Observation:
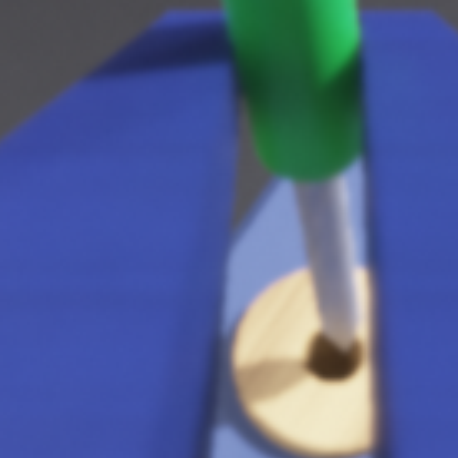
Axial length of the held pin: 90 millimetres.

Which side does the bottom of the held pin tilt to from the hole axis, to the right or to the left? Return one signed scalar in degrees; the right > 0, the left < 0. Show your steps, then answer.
Bottom at (345, 348)
30 mm back along its center line: (316, 170)
If it were straight, that would be at (349, 180)
The difference has a component of 32.9 px to the left
At about 13.23 px/mm, that's 32.9 / 13.23 = 2.5 mm
Its tail end leans asin(2.5 / 30) = 5° that way, so its bottom points to the right
So: 5

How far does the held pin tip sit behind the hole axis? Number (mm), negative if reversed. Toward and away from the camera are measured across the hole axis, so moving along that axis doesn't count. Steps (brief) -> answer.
Bottom at (345, 348), hole at (333, 353)
Gap along the axis ≈ 1.1 mm
Pushed straight in, it lands at (345, 353)
Its miss has a component of 0.3 px away from the viewer
Scale that way ≈ 9.99 px/mm
Offset = 0.3 / 9.99 = 0.0 mm
So: 0.0

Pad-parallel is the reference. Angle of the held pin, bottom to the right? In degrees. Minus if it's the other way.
5

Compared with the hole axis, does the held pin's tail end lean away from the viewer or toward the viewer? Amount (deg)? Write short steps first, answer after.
If it were straight, the held pin would be seen about 25° from end-on
It's seen about 27° from end-on
Its tail end leans 27 - 25 = 2° away from the viewer, so its bottom points toward the viewer
So: away, 2 degrees

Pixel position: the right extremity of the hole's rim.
(364, 354)

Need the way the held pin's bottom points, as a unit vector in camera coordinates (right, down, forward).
[0.08, 0.59, 0.81]

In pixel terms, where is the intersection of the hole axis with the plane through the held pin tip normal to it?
(333, 348)
